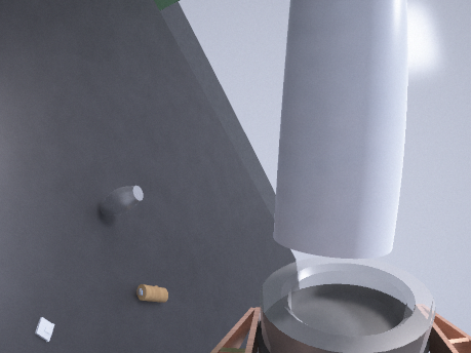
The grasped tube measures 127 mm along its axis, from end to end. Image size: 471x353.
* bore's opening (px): (348, 292)
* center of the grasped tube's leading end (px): (333, 240)
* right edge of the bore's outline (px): (408, 296)
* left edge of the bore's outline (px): (288, 287)
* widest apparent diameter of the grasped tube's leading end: 119 px
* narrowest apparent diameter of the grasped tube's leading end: 29 px
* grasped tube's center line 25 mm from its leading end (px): (341, 152)
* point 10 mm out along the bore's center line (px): (351, 262)
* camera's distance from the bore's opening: 8.8 cm
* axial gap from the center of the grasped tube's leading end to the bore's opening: 14.4 mm
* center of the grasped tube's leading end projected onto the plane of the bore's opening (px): (330, 283)
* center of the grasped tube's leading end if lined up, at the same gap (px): (353, 247)

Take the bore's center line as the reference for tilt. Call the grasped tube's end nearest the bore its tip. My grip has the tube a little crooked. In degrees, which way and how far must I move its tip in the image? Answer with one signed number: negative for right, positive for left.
-2°

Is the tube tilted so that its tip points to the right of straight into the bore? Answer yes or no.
no

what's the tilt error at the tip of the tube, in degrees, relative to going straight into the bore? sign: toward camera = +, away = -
+8°

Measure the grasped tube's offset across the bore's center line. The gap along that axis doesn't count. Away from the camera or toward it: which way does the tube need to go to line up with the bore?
toward

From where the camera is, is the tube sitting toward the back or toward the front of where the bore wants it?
back
